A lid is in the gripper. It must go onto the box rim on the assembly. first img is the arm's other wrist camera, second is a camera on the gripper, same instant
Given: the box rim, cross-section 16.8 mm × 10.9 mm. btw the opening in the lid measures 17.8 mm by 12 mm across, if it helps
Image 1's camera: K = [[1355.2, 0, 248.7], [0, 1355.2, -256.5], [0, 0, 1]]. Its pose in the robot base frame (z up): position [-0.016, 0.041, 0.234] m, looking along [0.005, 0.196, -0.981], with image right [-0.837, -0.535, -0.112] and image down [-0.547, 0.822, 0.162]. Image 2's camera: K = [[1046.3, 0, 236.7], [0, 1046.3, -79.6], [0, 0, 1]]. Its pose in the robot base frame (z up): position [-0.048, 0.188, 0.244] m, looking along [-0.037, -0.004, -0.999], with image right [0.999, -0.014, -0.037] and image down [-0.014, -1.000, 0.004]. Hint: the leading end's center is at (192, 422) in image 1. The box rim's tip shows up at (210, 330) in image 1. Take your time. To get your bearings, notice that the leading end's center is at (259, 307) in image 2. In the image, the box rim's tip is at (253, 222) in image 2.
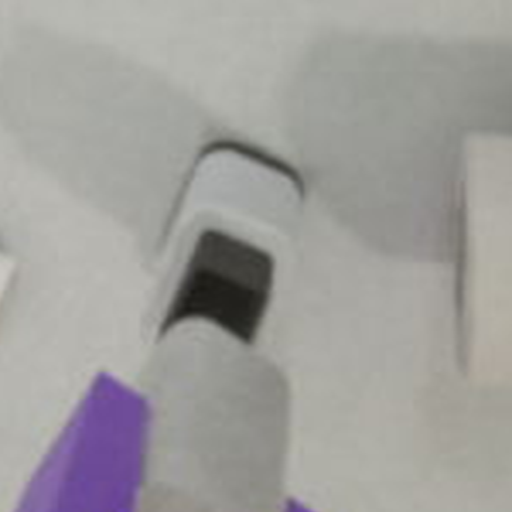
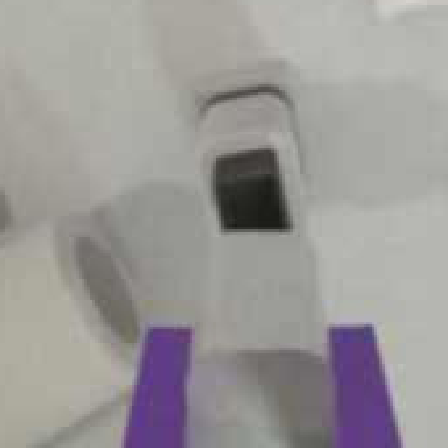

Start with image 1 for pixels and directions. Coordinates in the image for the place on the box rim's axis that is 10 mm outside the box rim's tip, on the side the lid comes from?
(202, 370)
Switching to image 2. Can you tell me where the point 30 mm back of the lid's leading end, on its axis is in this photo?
(261, 442)
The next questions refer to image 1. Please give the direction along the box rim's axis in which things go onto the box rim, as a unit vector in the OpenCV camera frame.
[0.07, -0.05, 1.00]
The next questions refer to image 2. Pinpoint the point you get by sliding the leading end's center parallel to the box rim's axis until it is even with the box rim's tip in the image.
(258, 232)
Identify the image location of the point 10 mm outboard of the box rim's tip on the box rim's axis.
(253, 249)
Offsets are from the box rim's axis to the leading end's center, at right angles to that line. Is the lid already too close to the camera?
No
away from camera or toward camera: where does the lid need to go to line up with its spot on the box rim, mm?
toward camera, 1.7 mm
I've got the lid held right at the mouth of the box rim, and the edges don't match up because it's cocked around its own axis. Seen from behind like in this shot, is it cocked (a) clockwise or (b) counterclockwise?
a
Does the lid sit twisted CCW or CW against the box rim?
It sits twisted 10° CW.
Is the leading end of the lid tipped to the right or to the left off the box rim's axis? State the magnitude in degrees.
0°
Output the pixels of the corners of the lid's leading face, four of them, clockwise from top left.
(199, 231), (317, 230), (318, 381), (202, 382)
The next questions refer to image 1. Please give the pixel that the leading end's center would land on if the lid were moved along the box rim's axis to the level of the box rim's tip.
(213, 317)
